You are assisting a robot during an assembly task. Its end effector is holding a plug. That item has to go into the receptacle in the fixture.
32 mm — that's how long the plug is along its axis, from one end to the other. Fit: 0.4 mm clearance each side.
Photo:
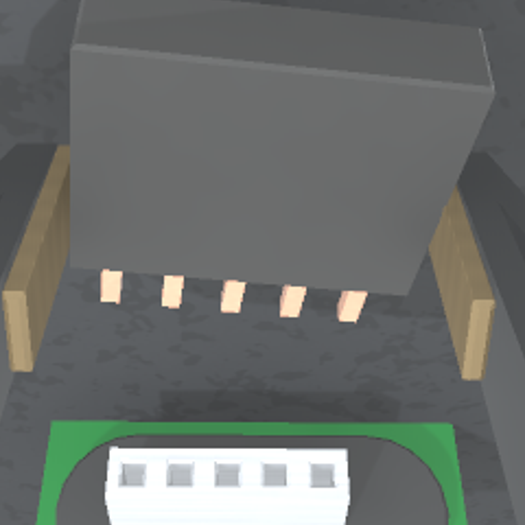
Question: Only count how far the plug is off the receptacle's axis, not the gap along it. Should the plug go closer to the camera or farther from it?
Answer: Closer

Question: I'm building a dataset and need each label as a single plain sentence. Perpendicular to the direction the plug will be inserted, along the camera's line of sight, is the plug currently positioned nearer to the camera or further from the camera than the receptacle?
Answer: It is positioned further from the camera.

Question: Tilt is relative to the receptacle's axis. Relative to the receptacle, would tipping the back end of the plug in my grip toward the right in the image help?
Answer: No
